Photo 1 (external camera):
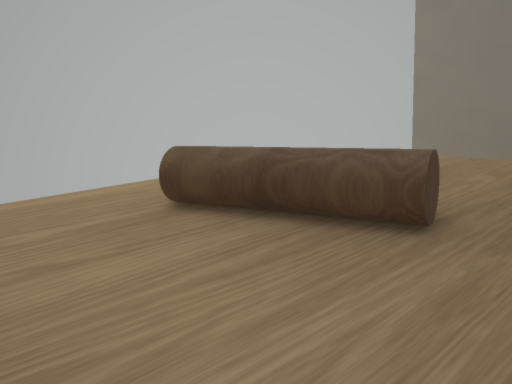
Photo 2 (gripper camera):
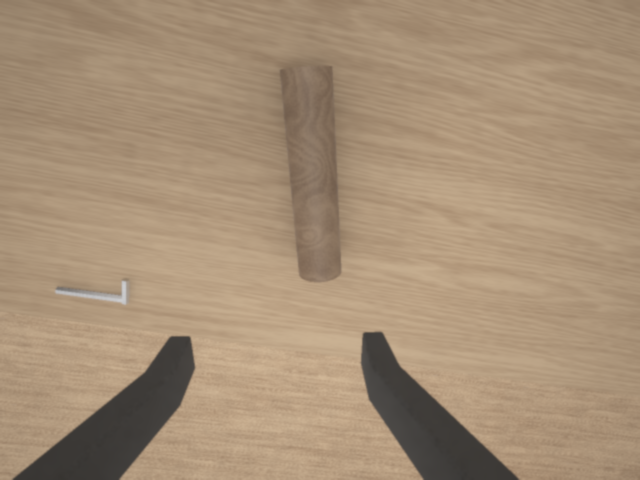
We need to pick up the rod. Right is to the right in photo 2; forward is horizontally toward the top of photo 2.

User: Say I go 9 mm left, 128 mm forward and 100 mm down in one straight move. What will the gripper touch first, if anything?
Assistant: Nothing
